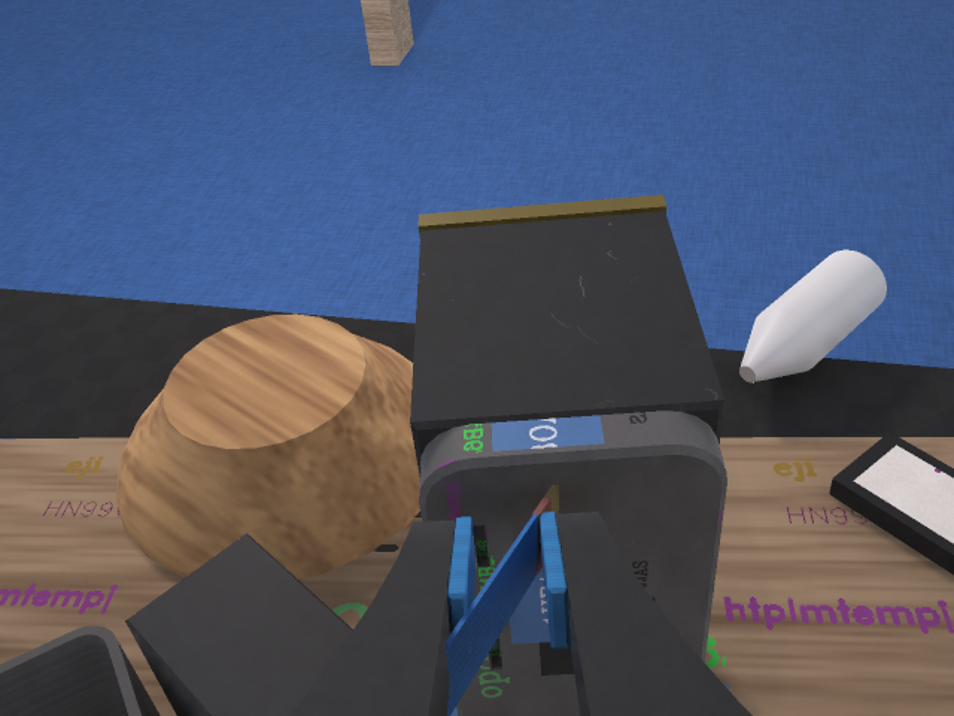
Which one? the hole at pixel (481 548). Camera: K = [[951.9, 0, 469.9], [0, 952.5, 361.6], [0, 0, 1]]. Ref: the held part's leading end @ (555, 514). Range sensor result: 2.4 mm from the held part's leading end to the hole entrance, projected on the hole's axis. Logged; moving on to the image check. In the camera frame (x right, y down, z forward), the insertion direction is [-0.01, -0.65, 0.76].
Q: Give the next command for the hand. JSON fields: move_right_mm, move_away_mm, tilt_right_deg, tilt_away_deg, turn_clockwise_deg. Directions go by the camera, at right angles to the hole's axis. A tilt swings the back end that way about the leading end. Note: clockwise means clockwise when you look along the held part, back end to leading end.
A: {"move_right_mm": -12.5, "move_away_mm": 10.6, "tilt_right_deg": 21, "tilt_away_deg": 21, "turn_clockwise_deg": -1}
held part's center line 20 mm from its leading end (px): (512, 579)
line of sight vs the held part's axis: 33 degrees
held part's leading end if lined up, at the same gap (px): (481, 559)
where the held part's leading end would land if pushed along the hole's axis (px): (554, 502)
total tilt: 30 degrees
